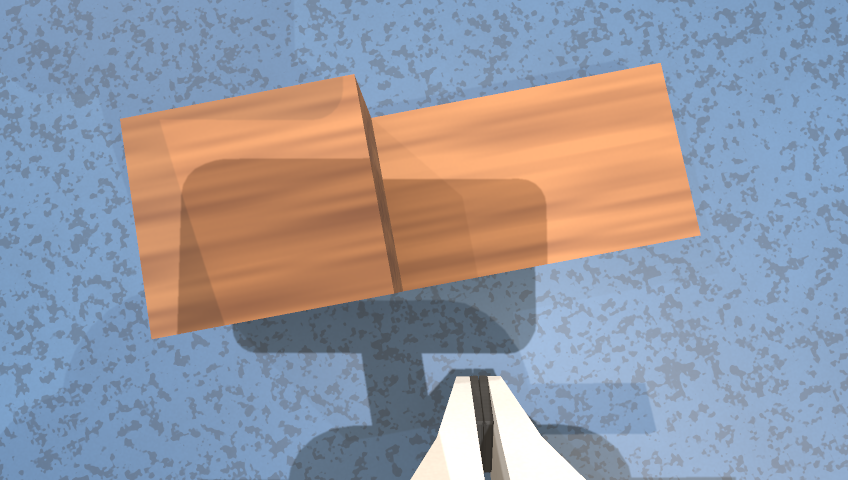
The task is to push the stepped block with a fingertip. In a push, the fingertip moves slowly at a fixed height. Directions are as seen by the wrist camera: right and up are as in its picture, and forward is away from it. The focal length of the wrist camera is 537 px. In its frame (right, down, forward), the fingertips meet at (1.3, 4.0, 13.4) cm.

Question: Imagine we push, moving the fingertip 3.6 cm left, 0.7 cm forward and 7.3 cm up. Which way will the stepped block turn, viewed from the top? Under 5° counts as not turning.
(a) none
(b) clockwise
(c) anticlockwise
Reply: c

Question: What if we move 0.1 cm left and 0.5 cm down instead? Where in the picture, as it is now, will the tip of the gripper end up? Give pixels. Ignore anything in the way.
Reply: (475, 418)

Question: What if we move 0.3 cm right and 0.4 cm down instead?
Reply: (491, 413)

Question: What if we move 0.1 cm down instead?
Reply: (477, 401)

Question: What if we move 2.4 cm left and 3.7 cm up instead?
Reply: (381, 250)

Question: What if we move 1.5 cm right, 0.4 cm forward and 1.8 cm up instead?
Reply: (534, 324)
